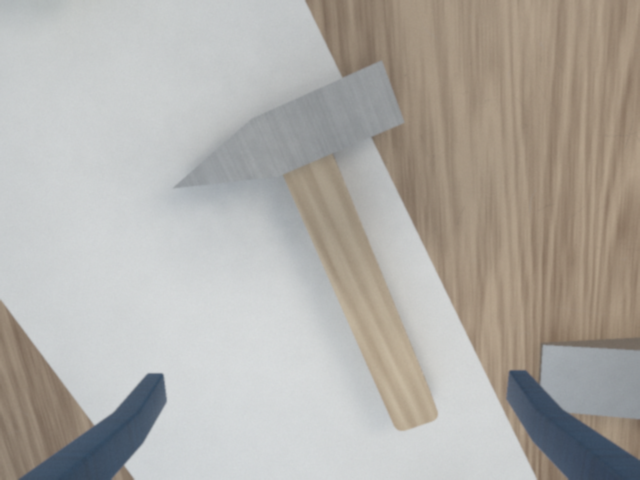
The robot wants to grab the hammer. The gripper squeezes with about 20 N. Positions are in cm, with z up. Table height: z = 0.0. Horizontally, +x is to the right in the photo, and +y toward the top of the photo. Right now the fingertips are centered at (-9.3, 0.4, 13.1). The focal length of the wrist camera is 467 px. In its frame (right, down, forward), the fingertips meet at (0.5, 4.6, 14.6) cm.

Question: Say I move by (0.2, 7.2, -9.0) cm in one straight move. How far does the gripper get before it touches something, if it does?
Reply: All the way

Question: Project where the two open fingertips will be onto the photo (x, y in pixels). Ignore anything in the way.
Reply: (222, 138) and (456, 133)

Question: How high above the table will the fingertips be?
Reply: 4.1 cm
